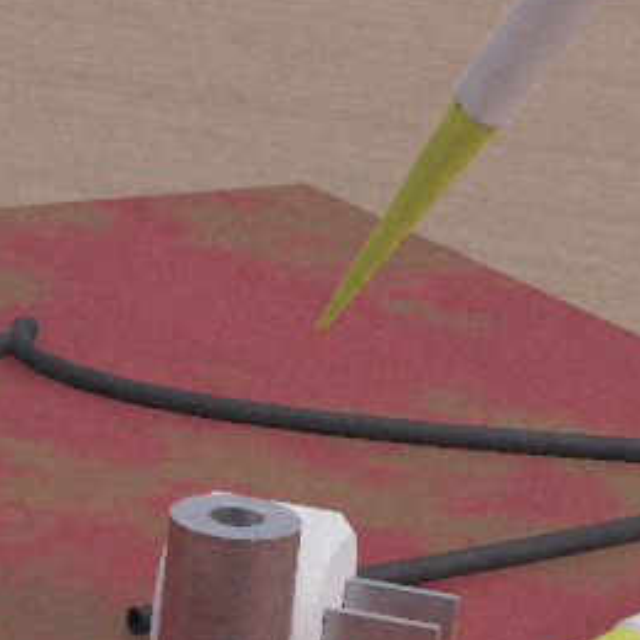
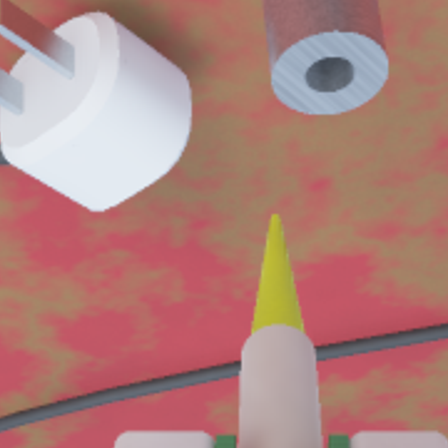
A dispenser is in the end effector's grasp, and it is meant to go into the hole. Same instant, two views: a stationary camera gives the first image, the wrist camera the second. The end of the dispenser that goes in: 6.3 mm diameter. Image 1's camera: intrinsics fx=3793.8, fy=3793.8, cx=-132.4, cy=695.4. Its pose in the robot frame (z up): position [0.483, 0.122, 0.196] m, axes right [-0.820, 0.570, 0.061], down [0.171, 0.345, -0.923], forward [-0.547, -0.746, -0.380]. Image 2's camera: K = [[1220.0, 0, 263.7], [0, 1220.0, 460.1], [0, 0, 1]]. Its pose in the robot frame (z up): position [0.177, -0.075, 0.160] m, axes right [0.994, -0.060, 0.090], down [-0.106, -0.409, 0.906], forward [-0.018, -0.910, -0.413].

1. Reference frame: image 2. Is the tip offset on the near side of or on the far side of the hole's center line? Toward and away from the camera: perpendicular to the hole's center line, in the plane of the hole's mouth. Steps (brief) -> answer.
Image 2: tip at (275, 218), hole at (330, 75)
Image 1: tip at (321, 325), hole at (236, 516)
Let g be the gap along the axis, d the offset away from image 2's camera, and s the offset to the right in image 2
s ≈ -9.7 mm
In image 2 it looks 16.4 mm out along the axis: 0.75 g + 0.66 d + 0.02 s = 16.4
In image 1 it looks 7.9 mm across the axis (right is positive): -0.71 d - 0.71 s = 7.9
Solving: g = 23.4 mm, d = -1.4 mm
Answer: Near side
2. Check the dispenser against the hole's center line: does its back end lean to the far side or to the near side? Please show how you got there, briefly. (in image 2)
If it were straight, the dispenser would be seen about 55° from end-on
It's seen about 21° from end-on
Its back end leans 55 - 21 = 34° to the near side, so its tip points to the far side
Answer: Near side
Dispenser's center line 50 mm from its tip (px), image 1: (536, 31)
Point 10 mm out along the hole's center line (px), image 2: (338, 132)
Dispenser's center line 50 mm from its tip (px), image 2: (279, 414)
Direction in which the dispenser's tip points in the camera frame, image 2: [0.00, -0.54, 0.84]
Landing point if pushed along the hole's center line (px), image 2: (259, 78)
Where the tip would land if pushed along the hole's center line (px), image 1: (301, 507)
